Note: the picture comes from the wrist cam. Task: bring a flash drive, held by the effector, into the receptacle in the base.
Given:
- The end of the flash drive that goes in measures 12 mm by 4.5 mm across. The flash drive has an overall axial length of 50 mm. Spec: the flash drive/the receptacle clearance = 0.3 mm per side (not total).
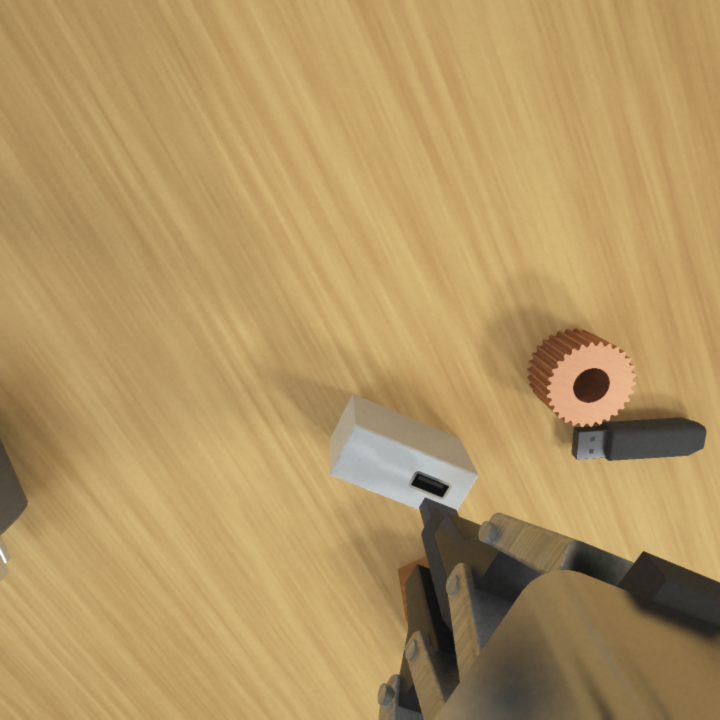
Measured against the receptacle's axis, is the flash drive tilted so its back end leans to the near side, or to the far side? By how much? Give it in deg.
0°
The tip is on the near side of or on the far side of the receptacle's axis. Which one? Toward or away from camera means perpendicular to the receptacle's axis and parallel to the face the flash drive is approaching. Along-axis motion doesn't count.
Far side
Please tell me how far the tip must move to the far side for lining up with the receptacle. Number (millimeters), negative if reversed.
-2.5
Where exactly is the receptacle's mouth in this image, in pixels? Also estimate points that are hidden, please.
(430, 485)
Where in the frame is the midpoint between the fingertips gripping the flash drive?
(455, 560)
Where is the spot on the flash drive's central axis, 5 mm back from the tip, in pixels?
(440, 517)
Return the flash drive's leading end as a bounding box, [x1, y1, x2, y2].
[418, 496, 456, 520]
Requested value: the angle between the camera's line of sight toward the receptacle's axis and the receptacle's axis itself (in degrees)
34°
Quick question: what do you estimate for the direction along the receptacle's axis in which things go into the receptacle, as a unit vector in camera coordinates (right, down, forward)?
[-0.04, -0.30, 0.95]
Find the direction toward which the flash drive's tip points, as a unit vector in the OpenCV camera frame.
[-0.05, -0.30, 0.95]
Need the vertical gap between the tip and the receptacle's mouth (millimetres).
10.0 mm
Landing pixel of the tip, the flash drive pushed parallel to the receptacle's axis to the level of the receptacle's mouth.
(432, 491)
